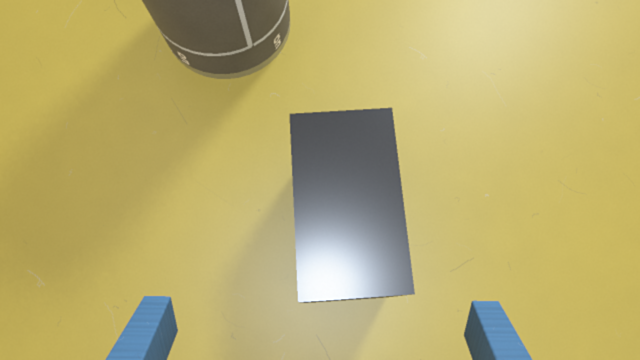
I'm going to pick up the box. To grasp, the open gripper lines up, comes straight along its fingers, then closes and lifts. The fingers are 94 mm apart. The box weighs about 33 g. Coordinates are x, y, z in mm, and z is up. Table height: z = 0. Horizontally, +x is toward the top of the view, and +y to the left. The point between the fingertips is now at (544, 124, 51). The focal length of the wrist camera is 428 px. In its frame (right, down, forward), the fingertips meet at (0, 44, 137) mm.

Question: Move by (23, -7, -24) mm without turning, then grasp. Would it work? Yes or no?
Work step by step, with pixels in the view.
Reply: Open fingertips: (218, 252) and (460, 255)
Their height above the table: 27 mm
Way in: clear.
The fingers overlap it by 33 mm from their tips.
Width at the pads: 36 mm
Once gripped, the pads press on it head-on.
Weight: about 33 g
Center of mass: (343, 216)
The pads can hold that.
Answer: Yes

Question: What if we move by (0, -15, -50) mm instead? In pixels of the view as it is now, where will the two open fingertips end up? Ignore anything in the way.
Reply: (246, 312) and (463, 315)

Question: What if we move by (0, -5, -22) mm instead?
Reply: (207, 313) and (461, 317)
